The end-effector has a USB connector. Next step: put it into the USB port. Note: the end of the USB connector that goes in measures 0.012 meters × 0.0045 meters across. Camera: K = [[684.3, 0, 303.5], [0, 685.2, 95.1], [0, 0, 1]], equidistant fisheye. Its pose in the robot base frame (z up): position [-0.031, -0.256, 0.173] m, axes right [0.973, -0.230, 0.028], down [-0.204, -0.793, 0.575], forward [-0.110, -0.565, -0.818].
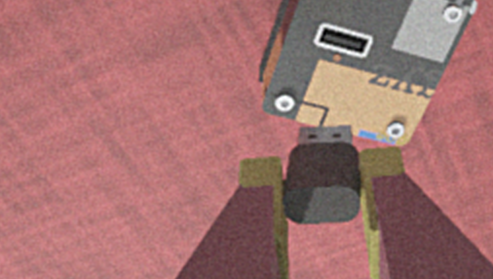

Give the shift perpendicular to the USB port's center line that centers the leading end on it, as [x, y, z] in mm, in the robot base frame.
[7.7, 7.5, 0.0]
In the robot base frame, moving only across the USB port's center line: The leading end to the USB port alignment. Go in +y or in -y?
+y
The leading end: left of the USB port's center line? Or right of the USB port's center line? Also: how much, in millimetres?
Left, 7 mm
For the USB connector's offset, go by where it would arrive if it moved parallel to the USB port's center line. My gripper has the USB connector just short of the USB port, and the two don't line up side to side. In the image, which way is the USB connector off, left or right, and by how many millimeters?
Left, 7 mm
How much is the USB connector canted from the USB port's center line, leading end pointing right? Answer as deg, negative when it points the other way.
+3
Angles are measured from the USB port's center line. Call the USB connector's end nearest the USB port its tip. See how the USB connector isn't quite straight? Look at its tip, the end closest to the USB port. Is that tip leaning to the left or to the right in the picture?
Right
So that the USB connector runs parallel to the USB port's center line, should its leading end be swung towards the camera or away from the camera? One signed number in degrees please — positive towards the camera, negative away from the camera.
+14
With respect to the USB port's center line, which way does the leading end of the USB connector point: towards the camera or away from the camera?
Away
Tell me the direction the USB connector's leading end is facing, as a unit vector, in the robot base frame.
[0.03, -0.24, -0.97]
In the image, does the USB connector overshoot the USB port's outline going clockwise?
No.
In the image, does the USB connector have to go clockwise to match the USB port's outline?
Yes.
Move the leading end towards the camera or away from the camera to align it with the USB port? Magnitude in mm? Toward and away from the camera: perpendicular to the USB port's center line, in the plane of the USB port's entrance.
Towards, 8 mm
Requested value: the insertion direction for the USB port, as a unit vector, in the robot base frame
[0.00, 0.00, -1.00]
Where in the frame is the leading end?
[325, 134]
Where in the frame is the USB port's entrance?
[343, 40]
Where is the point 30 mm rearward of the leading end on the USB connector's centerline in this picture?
[321, 202]
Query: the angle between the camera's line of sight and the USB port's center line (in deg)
31°
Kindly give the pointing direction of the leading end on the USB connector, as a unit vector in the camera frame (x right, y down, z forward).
[0.06, -0.37, 0.93]
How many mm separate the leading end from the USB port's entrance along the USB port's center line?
26 mm
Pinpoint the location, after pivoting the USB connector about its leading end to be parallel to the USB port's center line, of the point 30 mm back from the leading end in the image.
[333, 230]
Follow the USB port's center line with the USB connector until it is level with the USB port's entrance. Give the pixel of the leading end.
[320, 71]
